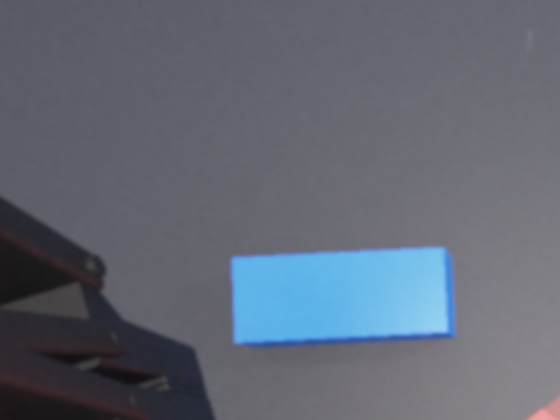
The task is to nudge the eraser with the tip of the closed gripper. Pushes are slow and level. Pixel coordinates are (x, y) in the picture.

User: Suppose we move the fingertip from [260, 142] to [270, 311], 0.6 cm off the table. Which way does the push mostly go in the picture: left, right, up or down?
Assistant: down

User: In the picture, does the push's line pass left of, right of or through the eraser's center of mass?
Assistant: Left of it

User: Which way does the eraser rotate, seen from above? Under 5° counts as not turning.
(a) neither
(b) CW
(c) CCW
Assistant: c
